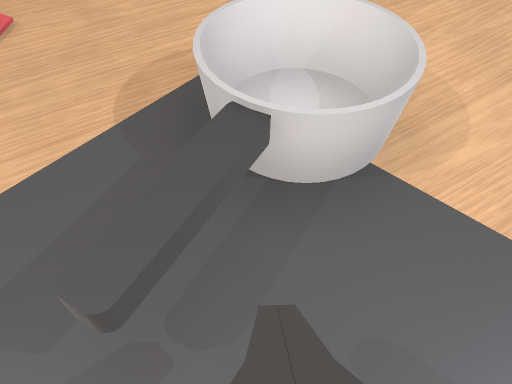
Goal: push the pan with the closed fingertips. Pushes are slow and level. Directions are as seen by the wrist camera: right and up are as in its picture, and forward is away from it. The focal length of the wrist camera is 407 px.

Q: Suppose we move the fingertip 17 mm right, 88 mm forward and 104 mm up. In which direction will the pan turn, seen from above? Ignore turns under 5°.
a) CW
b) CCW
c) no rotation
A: c

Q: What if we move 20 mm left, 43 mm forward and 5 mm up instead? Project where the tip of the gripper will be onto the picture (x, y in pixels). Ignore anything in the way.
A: (222, 272)

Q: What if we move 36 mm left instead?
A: (154, 319)

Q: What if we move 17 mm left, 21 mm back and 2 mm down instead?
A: (211, 355)
